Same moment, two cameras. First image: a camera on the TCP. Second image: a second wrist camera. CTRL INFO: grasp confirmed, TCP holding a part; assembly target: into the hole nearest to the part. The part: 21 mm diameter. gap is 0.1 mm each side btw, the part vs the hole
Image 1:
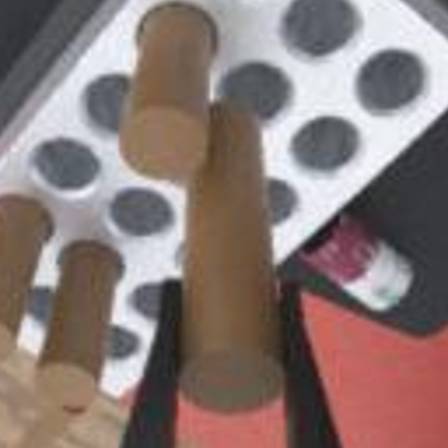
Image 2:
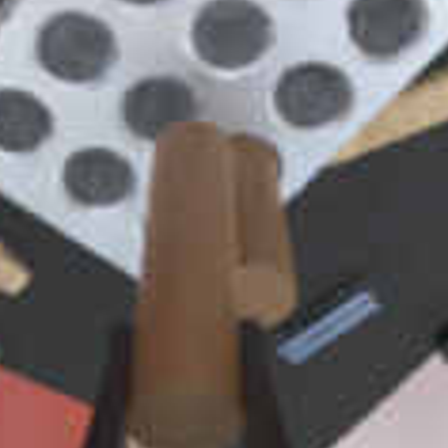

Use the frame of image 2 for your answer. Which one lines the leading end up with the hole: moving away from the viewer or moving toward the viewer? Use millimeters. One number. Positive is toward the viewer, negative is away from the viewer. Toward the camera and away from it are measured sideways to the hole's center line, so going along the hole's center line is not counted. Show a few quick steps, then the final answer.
Image 2: leading end at (192, 154), hole at (159, 113)
Image 1: leading end at (224, 131), hole at (255, 96)
Let g be the gap along the axis, d the offset away from image 2's camera, and s the offset to the right in image 2
s ≈ 9.2 mm
In image 2 it looks 10.2 mm out along the axis: 0.49 g + 0.87 d - 0.03 s = 10.2
In image 1 it looks 9.4 mm out along the axis: 0.5 g - 0.86 d - 0.07 s = 9.4
Solving: g = 20.7 mm, d = 0.4 mm
Final answer: 0.4
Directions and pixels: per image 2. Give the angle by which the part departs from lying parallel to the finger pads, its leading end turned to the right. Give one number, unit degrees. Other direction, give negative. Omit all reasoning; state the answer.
1
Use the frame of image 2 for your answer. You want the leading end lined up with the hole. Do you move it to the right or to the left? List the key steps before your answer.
Leading end at (192, 154), hole at (159, 113)
Gap along the axis ≈ 20.7 mm
Pushed straight in, it lands at (192, 115)
Its miss has a component of 32.5 px to the right
Scale that way ≈ 3.55 px/mm
Offset = 32.5 / 3.55 = 9.2 mm
Final answer: left
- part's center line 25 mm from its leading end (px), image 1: (226, 184)
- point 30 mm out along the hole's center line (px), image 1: (257, 151)
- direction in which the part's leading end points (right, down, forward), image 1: [-0.02, -0.44, 0.90]
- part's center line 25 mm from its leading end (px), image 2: (191, 210)
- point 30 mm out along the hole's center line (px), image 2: (156, 172)
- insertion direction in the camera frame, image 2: [0.00, -0.44, 0.90]
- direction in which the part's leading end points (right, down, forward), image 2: [0.02, -0.44, 0.90]
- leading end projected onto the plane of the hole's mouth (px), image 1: (225, 94)
